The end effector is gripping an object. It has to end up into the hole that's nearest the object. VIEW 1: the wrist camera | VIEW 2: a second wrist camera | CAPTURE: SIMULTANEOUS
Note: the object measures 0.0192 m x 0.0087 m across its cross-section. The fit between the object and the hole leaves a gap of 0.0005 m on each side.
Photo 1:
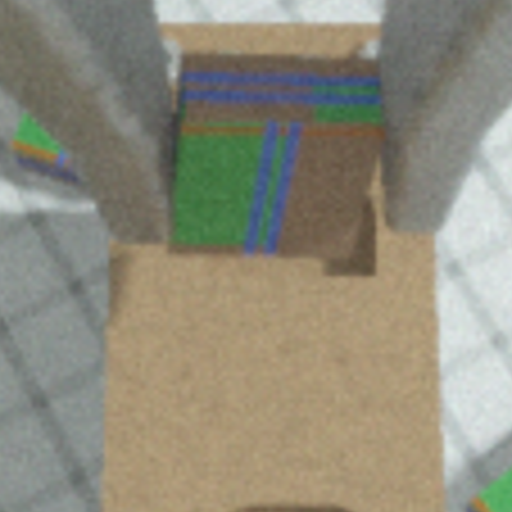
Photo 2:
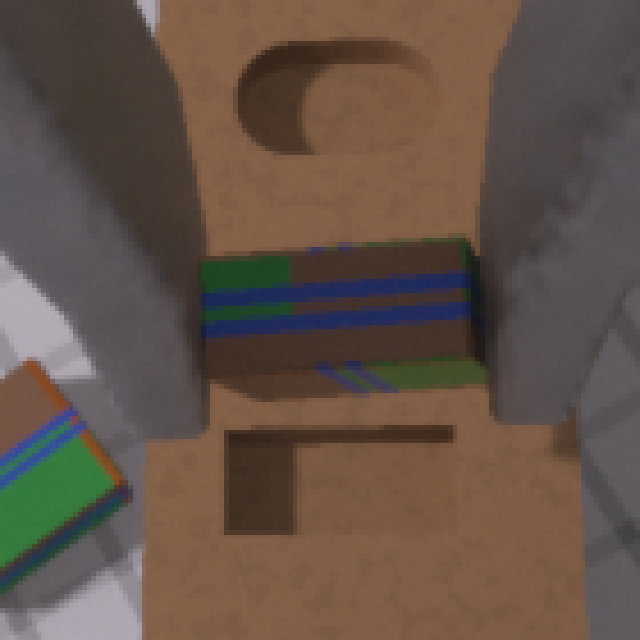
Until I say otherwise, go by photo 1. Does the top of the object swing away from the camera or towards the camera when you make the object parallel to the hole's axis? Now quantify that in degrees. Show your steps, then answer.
If it were straight, the object would be seen about 18° from end-on
It's seen about 33° from end-on
Its top leans 33 - 18 = 15° away from the camera, so its bottom points towards the camera
Answer: 15° towards

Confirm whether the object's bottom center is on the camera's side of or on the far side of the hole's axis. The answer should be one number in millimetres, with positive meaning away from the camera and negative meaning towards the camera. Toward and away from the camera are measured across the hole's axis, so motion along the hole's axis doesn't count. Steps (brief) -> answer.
Photo 1: bottom at (257, 223), hole at (289, 237)
Photo 2: bottom at (375, 339), hole at (339, 480)
Let g be the gap along the axis, d the offset away from photo 1's camera, and s the offset to the right in photo 1
s ≈ -3.6 mm
In photo 1 it looks 1.2 mm out along the axis: 0.31 g + 0.95 d + 0.03 s = 1.2
In photo 2 it looks 10.6 mm out along the axis: 0.29 g - 0.94 d + 0.17 s = 10.6
Solving: g = 21.0 mm, d = -5.5 mm
Answer: -5.5

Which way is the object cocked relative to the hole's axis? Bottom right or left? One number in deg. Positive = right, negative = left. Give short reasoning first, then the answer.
Bottom at (257, 223)
20 mm back along its center line: (278, 110)
If it were straight, that would be at (257, 156)
The difference has a component of 19.7 px right
At about 10.53 px/mm, that's 19.7 / 10.53 = 1.9 mm
Its top leans asin(1.9 / 20) = 5° that way, so its bottom points left
Answer: -5

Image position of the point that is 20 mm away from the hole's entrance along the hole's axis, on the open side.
(292, 179)

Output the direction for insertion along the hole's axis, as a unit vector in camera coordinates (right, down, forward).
[-0.01, 0.35, 0.94]

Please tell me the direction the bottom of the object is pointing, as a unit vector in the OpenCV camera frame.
[-0.11, 0.57, 0.82]

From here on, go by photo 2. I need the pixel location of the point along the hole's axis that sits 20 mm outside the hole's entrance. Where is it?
(328, 407)

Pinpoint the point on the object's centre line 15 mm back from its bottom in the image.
(349, 319)

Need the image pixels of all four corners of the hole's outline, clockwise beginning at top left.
(225, 429), (453, 425), (456, 532), (223, 535)

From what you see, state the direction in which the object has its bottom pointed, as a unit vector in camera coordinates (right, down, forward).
[0.14, 0.10, 0.98]

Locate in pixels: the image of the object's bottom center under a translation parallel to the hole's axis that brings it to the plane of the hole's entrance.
(382, 421)

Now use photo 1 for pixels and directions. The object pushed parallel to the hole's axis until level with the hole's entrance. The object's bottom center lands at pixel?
(256, 280)

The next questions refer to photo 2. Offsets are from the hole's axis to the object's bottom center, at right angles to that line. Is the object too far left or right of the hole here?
right

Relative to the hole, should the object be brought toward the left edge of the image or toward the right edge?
It should be brought toward the left edge.

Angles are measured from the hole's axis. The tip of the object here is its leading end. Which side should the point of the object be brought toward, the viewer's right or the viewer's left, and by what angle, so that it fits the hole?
The viewer's left, 7°

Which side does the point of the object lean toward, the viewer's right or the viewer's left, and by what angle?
The viewer's right, 7°
